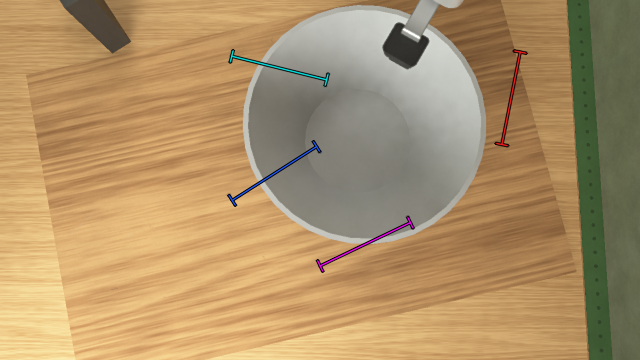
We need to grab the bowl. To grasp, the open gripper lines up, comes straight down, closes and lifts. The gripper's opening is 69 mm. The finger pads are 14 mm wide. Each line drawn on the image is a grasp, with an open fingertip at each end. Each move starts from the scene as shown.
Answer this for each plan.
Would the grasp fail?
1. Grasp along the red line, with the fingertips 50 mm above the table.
Yes.
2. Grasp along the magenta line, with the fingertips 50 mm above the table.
Yes.
